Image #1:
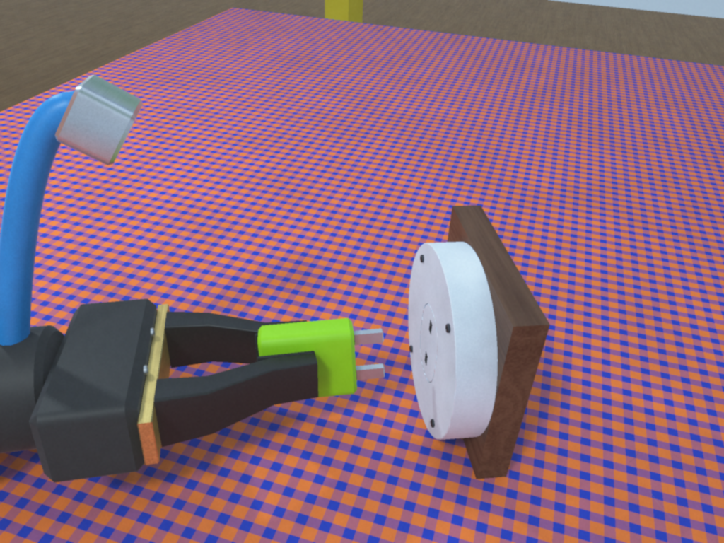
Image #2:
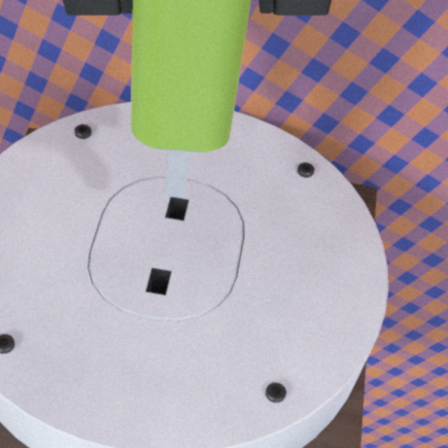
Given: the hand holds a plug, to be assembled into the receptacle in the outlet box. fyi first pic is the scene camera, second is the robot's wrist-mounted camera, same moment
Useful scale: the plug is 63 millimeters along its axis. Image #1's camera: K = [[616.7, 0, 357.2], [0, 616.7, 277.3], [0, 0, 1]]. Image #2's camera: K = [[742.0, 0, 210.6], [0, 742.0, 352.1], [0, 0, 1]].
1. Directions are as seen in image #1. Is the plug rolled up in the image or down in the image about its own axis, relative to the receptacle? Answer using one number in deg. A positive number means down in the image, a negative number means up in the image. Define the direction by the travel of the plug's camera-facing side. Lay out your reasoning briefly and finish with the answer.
Across its tip, its midline runs from (382, 330) to (384, 375)
Matched to the receptacle, that would run from (383, 332) to (383, 372)
So it's rolled about 9° up in the image
Final answer: -9
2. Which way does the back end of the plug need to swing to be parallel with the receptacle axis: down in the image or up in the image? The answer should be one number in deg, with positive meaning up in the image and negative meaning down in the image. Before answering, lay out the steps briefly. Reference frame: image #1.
Tip at (383, 353)
30 mm back along its center line: (326, 358)
If it were straight, that would be at (326, 356)
The difference has a component of 2.1 px down in the image
At about 1.94 px/mm, that's 2.1 / 1.94 = 1.1 mm
Its back end leans asin(1.1 / 30) = 2° that way, so its tip points up in the image
Final answer: 2
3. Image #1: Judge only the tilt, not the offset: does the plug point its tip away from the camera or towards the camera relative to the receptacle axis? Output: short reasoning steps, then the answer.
If it were straight, the plug would be seen about 81° from end-on
It's seen about 84° from end-on
Its back end leans 84 - 81 = 3° away from the camera, so its tip points towards the camera
Final answer: towards
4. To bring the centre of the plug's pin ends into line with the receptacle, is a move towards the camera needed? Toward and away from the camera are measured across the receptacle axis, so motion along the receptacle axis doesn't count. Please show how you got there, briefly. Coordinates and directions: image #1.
Image #1: tip at (383, 353), receptacle at (428, 343)
Image #2: tip at (176, 151), receptacle at (168, 243)
Let g be the gap along the axis, d the offset away from image #1's camera, and s the offset downward in image #1
s ≈ 3.9 mm
In image #1 it looks 23.6 mm out along the axis: 0.97 g + 0.23 d = 23.6
In image #2 it looks 1.0 mm across the axis (right is positive): 0.84 d - 0.55 s = 1.0
Solving: g = 23.4 mm, d = 3.7 mm
Final answer: yes
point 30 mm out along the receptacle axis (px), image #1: (371, 346)
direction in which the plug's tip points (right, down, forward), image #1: [0.99, -0.08, 0.07]
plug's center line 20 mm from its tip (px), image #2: (183, 65)
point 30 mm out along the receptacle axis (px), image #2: (171, 144)
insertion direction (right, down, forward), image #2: [-0.07, 0.52, 0.85]
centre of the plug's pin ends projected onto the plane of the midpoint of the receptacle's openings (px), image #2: (173, 226)
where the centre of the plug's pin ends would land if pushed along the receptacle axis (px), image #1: (427, 350)
